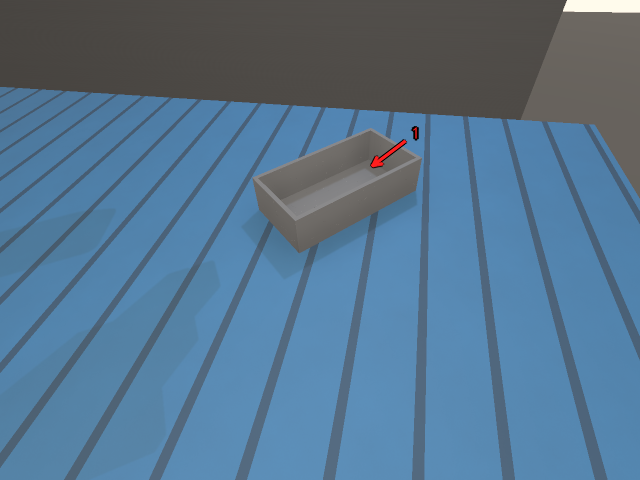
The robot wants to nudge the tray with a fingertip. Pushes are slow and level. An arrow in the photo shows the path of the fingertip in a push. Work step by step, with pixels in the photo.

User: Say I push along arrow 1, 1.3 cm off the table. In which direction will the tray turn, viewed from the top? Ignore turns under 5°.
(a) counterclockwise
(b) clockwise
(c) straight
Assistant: Center of mass: (338, 188)
Path: (404, 141) to (372, 165)
Looking along the push, its line passes 0.1 cm left of the center of mass.
That leaves almost no lever to turn it.
Answer: c
